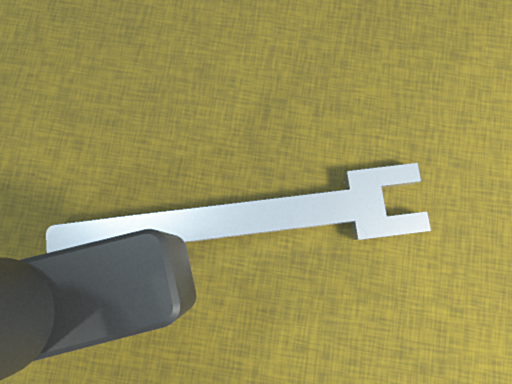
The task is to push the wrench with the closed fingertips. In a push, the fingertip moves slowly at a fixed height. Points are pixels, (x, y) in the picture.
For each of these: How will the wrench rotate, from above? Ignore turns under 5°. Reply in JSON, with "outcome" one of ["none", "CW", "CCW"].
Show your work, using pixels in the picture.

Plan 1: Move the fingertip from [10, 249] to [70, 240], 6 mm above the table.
Center of mass: [254, 217]
Looking along the push, its line passes 3 mm left of the center of mass.
That leaves almost no lever to turn it.
Answer: {"outcome": "none"}
